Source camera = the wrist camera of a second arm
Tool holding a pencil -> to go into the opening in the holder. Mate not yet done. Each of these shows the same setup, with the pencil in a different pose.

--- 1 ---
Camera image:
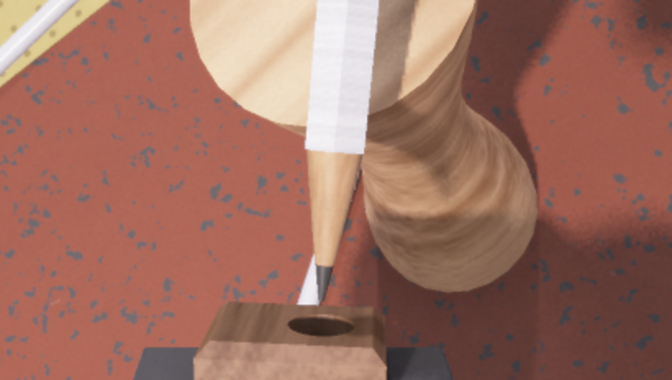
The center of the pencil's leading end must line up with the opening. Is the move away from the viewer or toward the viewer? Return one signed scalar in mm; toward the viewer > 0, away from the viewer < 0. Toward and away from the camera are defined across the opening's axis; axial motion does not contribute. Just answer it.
-2.7
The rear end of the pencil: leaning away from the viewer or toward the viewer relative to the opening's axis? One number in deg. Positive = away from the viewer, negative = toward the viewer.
+6.9
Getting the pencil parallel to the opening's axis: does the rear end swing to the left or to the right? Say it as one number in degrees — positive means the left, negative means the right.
+3.4

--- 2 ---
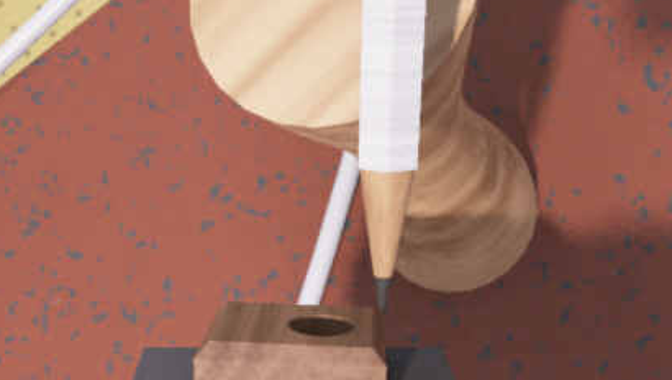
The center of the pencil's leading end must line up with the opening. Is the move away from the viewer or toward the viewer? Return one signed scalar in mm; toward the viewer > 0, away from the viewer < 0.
+0.8
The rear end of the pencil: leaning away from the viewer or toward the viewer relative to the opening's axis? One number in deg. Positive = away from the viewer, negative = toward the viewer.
-1.3
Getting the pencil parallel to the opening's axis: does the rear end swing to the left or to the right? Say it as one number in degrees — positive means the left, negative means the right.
-1.0

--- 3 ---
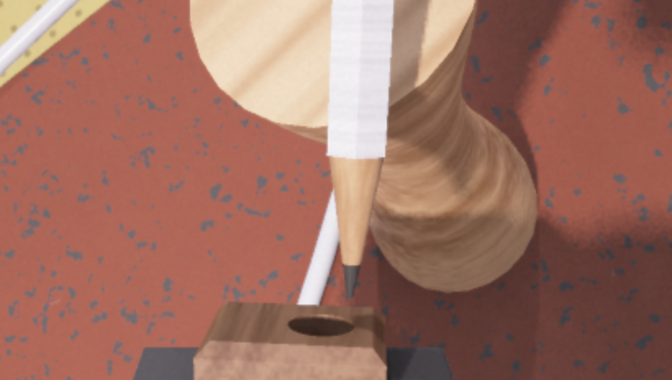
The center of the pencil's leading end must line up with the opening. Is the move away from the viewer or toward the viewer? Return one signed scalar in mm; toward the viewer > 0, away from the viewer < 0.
+1.7
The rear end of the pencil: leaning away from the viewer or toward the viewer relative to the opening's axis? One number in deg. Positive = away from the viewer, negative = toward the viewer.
0.0
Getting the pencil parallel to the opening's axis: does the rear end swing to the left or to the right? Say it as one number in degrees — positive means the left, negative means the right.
+0.1

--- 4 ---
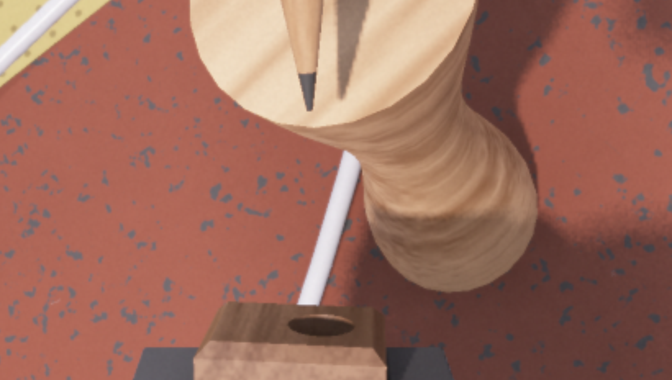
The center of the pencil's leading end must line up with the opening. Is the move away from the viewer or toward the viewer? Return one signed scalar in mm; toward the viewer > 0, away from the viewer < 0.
+2.4
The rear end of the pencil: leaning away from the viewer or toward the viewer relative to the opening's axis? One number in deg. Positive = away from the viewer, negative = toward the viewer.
-6.1
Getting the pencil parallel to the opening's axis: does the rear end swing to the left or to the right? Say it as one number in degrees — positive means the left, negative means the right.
-5.2

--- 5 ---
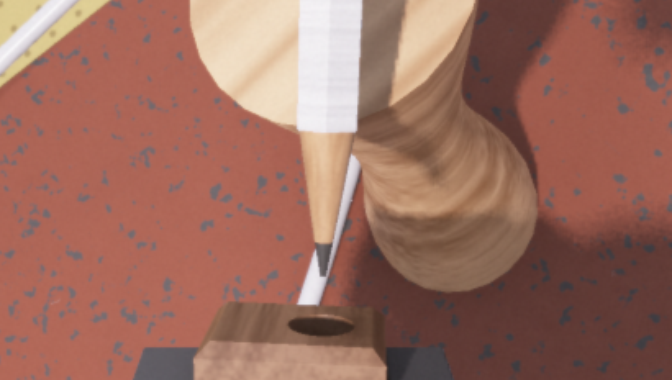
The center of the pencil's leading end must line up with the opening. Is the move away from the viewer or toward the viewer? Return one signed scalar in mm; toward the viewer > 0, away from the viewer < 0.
0.0
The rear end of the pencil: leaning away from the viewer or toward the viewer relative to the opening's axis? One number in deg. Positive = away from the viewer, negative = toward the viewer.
0.0
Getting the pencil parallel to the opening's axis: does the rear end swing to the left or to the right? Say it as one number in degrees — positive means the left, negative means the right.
0.0

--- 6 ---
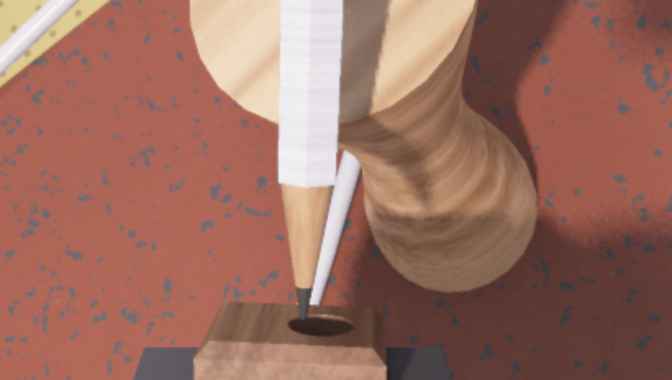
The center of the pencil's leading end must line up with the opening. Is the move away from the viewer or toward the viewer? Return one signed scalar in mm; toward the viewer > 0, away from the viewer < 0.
+2.5
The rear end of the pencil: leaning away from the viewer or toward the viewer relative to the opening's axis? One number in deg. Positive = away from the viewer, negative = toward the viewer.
-2.7
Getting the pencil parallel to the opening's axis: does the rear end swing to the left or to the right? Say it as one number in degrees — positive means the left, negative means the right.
+0.4

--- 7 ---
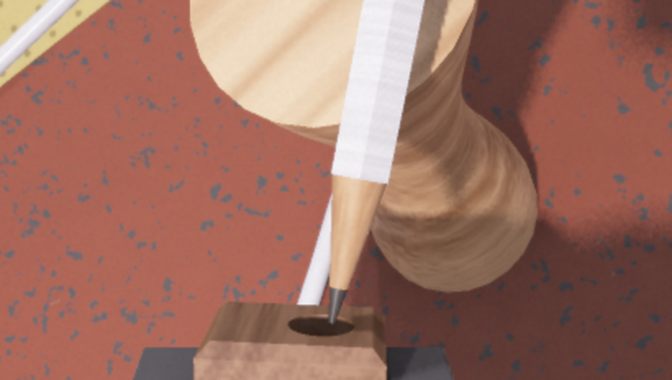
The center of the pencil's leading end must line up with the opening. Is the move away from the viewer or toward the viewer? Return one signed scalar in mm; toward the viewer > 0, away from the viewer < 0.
-1.6
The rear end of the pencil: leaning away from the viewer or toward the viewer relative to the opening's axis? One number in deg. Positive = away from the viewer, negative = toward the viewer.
+9.5
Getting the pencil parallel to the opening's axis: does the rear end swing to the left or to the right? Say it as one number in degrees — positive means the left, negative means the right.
+8.8

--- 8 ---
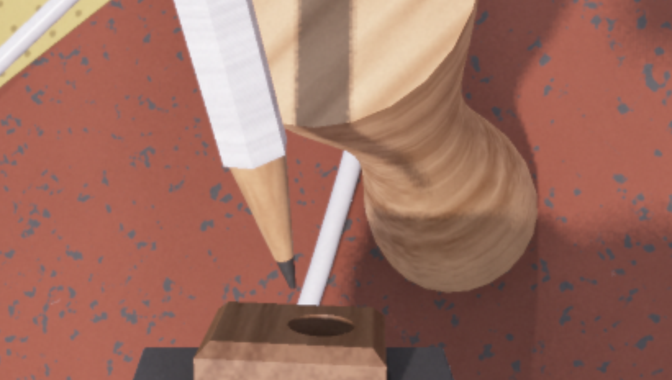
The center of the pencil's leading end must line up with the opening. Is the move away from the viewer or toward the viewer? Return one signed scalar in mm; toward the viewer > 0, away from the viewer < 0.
-4.4
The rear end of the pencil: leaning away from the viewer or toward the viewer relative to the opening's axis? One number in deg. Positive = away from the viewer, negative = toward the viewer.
-16.4
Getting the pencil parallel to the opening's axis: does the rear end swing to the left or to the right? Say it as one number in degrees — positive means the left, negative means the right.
-13.6
